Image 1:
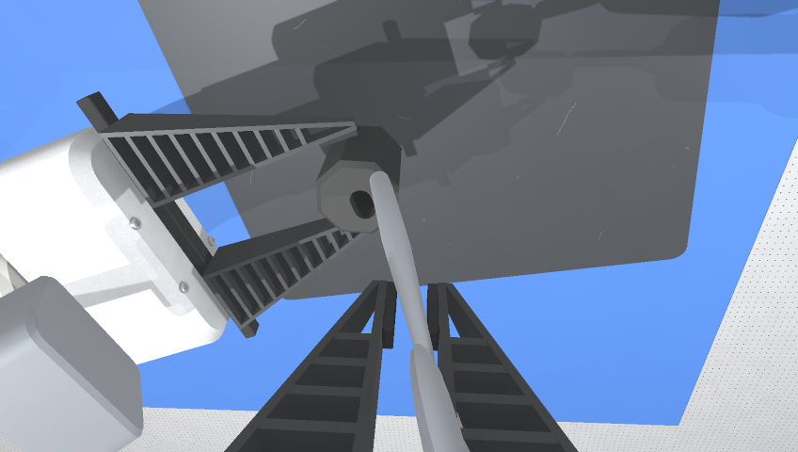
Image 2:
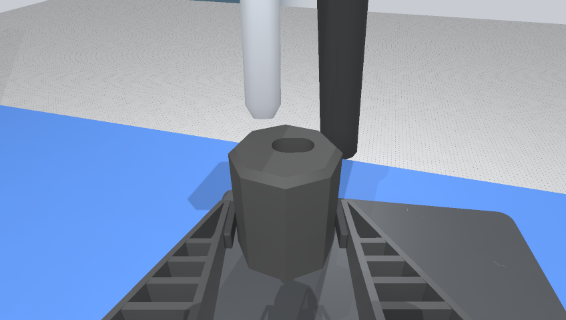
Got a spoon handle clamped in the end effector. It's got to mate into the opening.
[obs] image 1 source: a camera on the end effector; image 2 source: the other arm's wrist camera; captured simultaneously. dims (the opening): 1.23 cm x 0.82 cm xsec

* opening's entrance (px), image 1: (362, 204)
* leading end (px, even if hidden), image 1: (380, 180)
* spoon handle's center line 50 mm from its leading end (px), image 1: (399, 257)
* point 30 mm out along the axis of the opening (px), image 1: (353, 251)
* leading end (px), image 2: (263, 117)
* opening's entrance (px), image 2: (293, 144)
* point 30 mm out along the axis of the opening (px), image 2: (294, 35)
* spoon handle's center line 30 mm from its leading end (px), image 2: (260, 10)
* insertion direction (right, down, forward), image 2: [0.01, 0.84, 0.55]
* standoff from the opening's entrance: 3.6 mm
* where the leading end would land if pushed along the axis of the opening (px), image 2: (263, 127)
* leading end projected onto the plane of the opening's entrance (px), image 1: (380, 176)
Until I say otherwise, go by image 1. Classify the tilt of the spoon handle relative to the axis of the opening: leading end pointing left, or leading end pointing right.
left
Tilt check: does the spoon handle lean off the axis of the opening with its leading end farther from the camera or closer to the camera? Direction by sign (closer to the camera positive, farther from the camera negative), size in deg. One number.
-5
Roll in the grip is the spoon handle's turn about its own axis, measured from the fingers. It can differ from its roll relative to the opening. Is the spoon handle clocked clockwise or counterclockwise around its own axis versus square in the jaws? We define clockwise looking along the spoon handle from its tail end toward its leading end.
counterclockwise
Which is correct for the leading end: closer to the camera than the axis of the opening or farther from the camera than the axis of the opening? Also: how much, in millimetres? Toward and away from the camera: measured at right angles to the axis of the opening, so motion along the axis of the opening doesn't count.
closer, 13.0 mm
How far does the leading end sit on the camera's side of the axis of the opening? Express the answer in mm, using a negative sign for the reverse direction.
13.0
